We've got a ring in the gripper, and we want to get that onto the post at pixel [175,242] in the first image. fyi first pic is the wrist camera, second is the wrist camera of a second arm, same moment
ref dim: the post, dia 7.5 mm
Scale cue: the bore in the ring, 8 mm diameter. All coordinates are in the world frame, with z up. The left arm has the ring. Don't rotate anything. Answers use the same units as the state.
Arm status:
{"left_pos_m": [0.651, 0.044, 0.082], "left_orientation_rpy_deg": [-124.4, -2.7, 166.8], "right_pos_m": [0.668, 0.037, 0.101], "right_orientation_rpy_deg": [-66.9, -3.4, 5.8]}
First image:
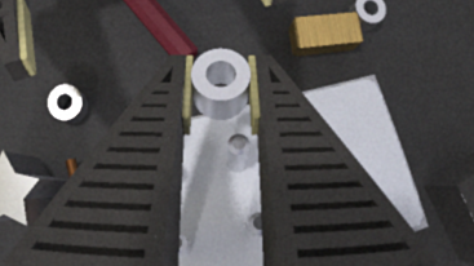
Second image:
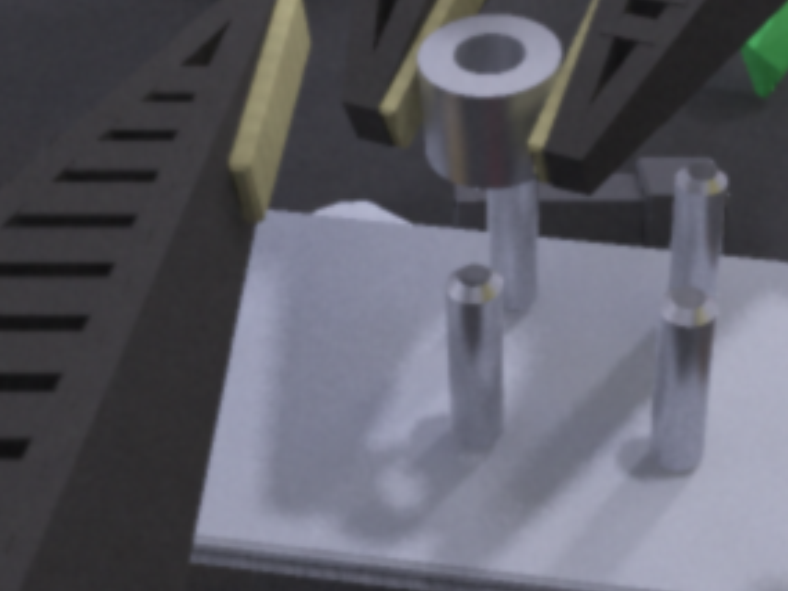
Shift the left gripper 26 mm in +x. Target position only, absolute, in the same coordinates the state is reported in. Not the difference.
[0.677, 0.044, 0.082]
